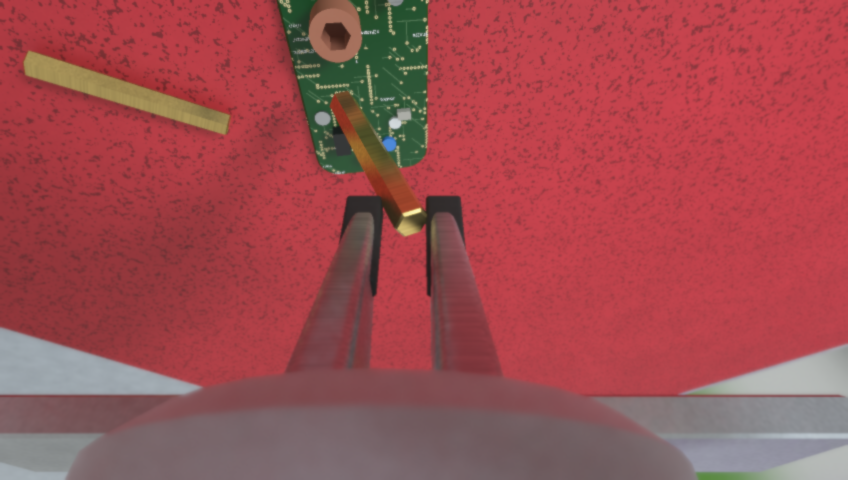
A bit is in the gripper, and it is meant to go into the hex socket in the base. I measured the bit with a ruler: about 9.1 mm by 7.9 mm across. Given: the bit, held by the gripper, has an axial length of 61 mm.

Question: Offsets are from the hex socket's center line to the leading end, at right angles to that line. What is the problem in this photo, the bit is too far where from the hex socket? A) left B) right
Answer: B
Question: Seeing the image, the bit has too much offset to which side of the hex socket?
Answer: The right
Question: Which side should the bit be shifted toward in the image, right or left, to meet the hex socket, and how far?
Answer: Left, 1.2 mm
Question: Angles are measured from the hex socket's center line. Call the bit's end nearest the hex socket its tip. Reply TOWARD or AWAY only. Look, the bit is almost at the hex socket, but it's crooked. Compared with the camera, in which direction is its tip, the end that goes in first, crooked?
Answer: AWAY
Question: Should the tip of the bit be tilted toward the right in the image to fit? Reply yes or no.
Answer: yes
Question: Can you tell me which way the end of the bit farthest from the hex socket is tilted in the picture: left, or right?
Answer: Right
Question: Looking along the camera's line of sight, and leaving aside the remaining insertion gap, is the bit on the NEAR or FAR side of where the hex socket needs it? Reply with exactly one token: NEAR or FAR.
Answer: FAR
